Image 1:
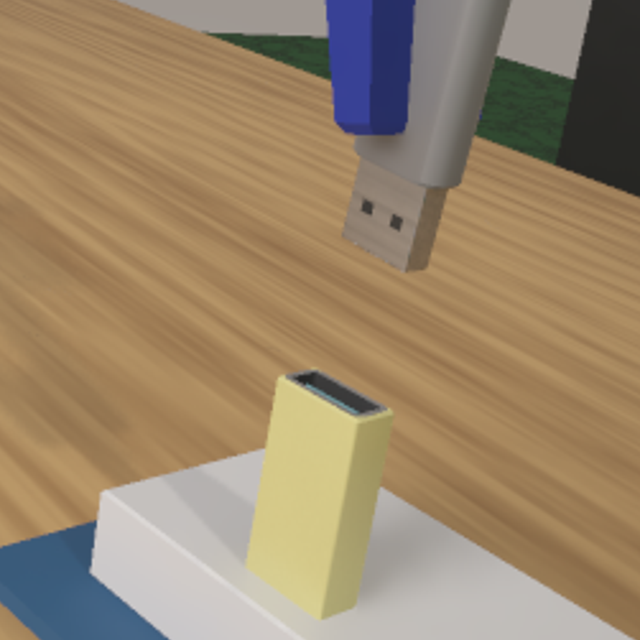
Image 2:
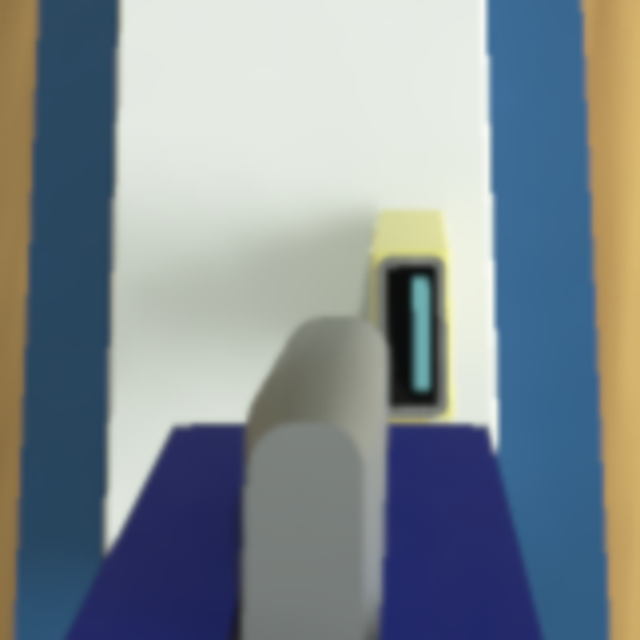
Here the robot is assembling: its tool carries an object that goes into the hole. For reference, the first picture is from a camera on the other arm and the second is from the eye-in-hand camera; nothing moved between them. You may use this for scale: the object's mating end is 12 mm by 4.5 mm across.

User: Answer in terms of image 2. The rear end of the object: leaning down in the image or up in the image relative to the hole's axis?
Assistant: up

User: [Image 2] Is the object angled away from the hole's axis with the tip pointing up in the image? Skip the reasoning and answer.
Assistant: no

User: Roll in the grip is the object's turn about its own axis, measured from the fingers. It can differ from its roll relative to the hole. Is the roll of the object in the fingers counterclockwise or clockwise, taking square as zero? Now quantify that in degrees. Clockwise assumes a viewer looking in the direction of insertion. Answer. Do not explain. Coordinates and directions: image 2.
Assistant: 0 degrees

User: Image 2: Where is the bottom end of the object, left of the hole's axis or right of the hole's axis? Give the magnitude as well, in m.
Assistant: left, 0.0056 m

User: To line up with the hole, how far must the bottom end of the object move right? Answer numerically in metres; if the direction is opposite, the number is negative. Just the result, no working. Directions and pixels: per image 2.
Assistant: 0.0056

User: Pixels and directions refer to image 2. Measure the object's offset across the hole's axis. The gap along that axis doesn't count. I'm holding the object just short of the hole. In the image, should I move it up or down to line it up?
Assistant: up

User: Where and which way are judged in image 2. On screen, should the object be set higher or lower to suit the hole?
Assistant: higher

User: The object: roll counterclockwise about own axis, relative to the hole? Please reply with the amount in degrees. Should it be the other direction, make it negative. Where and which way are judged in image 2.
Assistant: -1

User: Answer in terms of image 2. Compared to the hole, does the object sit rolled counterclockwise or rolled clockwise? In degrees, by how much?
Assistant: clockwise, 1 degree
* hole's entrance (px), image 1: (335, 392)
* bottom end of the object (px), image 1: (383, 253)
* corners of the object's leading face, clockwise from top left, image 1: (340, 237), (363, 234), (427, 270), (404, 273)
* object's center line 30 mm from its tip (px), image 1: (439, 33)
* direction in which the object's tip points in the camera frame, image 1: [-0.18, 0.92, 0.34]
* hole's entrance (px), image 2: (412, 335)
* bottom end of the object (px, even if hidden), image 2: (342, 402)
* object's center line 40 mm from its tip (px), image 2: (309, 534)
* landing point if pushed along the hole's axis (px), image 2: (352, 348)
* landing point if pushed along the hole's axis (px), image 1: (358, 382)

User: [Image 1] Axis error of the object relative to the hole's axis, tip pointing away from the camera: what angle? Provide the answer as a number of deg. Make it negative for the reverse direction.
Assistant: 3

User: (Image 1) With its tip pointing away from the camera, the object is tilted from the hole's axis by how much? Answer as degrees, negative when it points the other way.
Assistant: 3
